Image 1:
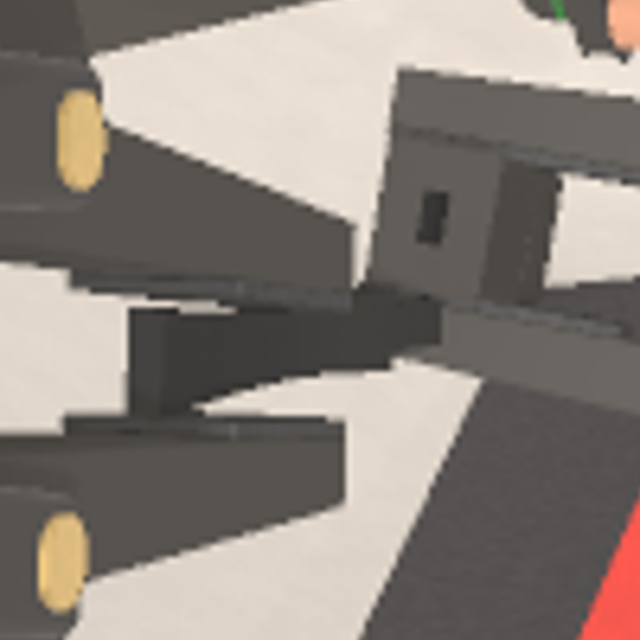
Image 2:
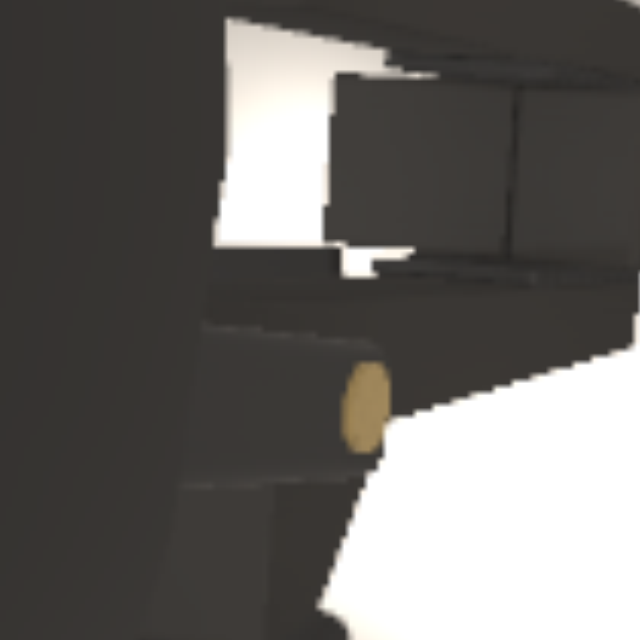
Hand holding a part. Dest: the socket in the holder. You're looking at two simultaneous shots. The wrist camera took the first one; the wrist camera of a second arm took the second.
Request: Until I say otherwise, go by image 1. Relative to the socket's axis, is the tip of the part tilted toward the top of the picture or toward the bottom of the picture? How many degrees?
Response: 4° up
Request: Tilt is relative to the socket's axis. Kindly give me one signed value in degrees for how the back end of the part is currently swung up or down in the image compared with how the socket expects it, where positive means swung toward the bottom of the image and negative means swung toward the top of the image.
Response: +4°
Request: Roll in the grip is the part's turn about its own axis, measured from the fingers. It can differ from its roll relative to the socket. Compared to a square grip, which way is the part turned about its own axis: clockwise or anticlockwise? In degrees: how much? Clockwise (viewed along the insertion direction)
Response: Unclear from this view: somewhere between 29° clockwise and 4° anticlockwise. I'd look again from closer, or from another side.
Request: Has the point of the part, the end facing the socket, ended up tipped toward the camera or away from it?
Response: Toward the camera
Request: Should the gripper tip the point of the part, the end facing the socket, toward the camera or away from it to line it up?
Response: Away from it
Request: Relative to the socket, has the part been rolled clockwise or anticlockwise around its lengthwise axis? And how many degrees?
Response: Unclear from this view: probably between 23° clockwise and 10° anticlockwise. A closer look or another angle would help.
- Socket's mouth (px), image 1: x=433, y=218
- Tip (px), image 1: x=432, y=319
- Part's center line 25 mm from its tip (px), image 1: x=329, y=335
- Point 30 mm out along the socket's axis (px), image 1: x=320, y=196
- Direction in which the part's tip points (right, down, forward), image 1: [0.26, -0.10, 0.96]
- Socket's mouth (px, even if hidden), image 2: x=363, y=160
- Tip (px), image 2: x=337, y=273
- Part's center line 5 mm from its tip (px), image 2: x=277, y=272
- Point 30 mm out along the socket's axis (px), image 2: x=19, y=135
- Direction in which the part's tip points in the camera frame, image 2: [0.93, 0.02, -0.37]
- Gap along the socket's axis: 1 mm
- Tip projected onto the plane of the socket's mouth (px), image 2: x=344, y=274
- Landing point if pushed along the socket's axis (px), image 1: x=434, y=319
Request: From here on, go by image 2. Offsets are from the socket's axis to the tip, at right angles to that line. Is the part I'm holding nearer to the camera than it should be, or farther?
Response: It's nearer than it should be.
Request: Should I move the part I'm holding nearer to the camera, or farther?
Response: I should move it farther.
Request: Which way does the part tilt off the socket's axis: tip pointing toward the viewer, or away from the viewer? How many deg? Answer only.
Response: 1° toward
